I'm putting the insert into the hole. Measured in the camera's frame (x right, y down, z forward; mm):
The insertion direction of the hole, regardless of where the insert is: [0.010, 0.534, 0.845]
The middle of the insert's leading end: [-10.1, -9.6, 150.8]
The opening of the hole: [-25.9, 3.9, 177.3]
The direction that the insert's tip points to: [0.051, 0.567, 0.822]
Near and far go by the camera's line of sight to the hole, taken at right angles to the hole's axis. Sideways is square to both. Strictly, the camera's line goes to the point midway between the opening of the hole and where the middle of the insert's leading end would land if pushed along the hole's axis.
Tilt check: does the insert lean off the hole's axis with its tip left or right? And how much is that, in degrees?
2 deg right
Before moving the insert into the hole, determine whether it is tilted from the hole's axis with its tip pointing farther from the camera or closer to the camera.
Closer
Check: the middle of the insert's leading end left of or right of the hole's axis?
Right
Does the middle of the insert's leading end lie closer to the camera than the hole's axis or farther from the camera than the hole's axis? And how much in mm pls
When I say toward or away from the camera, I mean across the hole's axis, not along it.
6 mm closer
